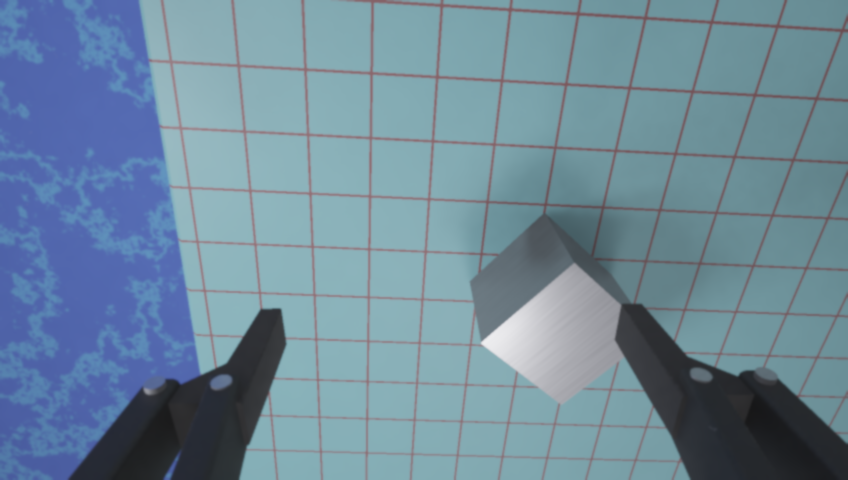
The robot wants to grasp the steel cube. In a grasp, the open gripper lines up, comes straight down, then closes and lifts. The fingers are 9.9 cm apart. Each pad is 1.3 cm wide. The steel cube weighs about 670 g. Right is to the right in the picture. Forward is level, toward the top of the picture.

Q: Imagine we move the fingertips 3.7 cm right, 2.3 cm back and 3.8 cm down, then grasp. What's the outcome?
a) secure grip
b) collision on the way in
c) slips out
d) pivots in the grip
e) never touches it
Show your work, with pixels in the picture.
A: Open fingertips: (411, 318) and (668, 314)
Their height above the table: 3.0 cm
Way in: clear.
The fingers overlap it by 1.4 cm from their tips.
Width at the pads: 6.1 cm
Once gripped, the pads press on it head-on.
Weight: about 670 g
Center of mass: (552, 305), 0.1 cm horizontally from the middle of where it's gripped
The pads can hold that.
Answer: a

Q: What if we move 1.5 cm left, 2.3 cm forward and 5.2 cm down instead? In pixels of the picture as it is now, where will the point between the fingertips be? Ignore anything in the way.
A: (404, 191)

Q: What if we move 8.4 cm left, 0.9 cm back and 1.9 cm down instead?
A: (195, 315)
